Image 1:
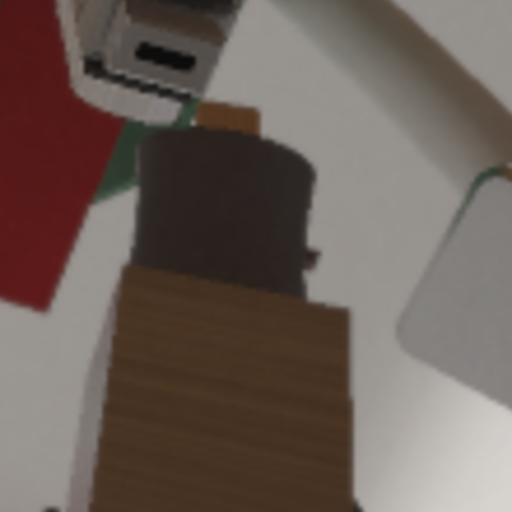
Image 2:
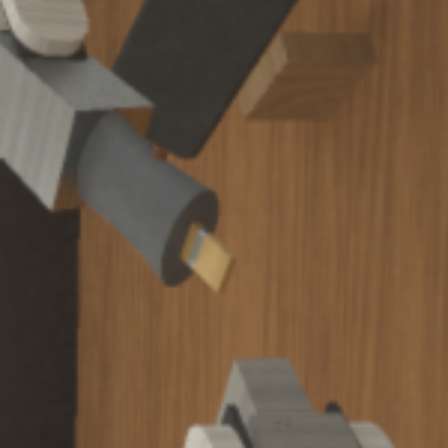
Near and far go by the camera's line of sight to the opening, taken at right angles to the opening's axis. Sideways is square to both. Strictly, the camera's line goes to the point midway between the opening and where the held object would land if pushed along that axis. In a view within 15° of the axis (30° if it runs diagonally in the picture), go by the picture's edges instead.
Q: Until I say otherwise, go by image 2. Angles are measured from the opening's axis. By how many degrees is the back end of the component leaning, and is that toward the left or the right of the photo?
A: 19°, toward the left.
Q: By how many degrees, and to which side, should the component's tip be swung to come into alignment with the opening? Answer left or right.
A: 19 degrees, left
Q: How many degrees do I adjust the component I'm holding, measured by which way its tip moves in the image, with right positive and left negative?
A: -19°
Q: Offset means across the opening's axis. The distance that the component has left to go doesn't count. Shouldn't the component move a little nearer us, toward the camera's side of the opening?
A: No
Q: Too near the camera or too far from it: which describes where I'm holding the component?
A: Too near the camera.
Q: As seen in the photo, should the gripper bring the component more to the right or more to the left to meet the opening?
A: It should bring it more to the left.
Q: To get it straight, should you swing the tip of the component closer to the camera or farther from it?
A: closer
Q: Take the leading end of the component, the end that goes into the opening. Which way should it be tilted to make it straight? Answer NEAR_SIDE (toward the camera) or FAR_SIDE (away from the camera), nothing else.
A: NEAR_SIDE
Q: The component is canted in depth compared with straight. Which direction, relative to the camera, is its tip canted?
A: Away from the camera
